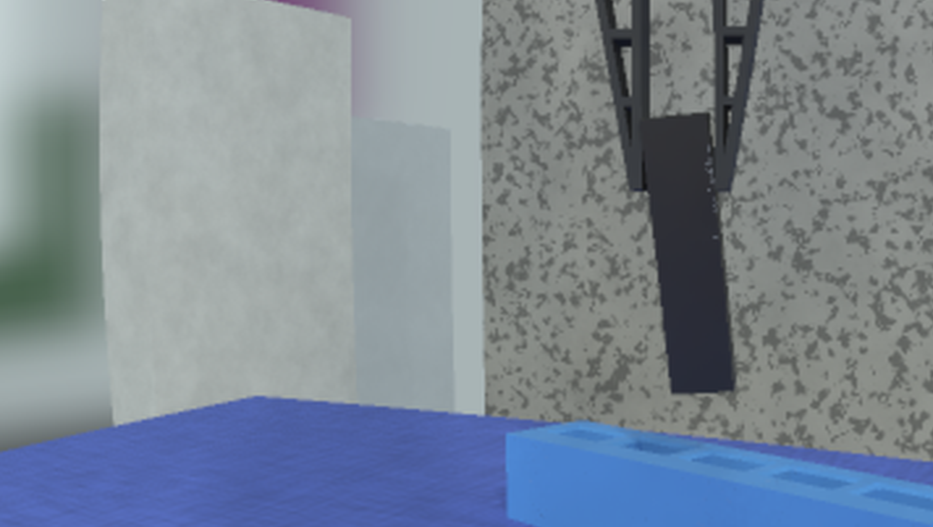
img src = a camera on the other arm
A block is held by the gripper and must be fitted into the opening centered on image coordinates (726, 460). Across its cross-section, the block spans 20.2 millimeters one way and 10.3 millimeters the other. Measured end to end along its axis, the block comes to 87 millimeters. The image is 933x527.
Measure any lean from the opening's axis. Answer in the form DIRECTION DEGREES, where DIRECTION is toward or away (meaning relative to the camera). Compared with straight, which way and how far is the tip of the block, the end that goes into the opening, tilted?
away 8
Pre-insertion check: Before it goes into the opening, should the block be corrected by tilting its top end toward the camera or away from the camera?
Its top end should be tilted 8° away from the camera.
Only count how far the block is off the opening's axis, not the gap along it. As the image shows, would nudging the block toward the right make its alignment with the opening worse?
No
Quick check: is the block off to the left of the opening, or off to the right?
It's off to the left.
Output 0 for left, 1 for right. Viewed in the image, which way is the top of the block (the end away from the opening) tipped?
0
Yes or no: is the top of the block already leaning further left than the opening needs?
yes
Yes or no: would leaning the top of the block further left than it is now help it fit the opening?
no
